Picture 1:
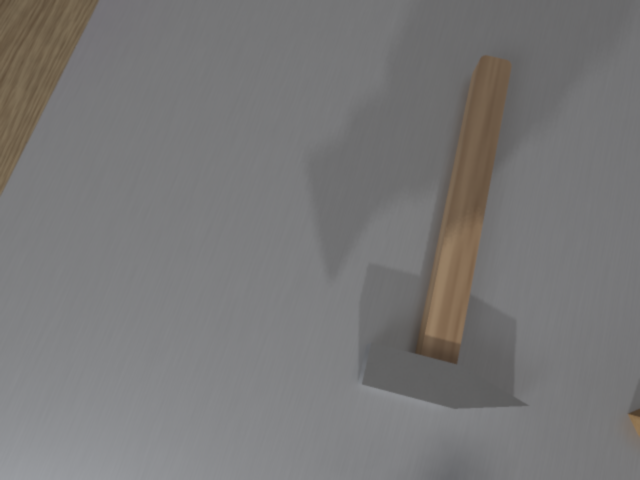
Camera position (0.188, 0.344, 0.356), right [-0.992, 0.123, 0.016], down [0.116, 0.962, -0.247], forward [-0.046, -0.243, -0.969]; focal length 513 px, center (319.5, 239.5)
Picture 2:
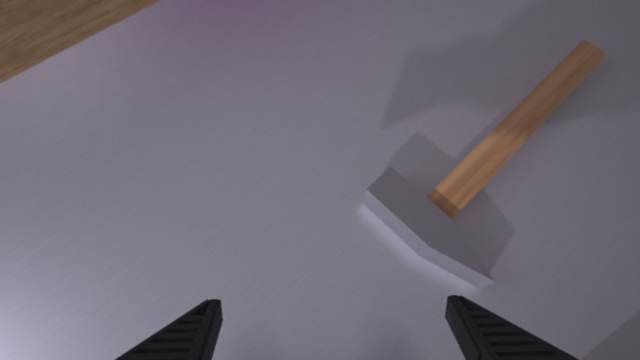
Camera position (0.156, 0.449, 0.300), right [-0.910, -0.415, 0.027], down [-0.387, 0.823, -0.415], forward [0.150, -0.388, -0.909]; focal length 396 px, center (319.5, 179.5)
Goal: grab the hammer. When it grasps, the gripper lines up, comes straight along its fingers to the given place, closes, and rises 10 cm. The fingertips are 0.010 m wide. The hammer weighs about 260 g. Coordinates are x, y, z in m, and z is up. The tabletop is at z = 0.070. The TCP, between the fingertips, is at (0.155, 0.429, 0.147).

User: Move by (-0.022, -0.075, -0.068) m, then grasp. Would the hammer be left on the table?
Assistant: No

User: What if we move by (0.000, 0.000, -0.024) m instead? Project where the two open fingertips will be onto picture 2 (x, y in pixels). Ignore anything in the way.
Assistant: (233, 316) and (427, 313)

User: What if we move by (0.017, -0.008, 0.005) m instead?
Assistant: (190, 266) and (413, 263)
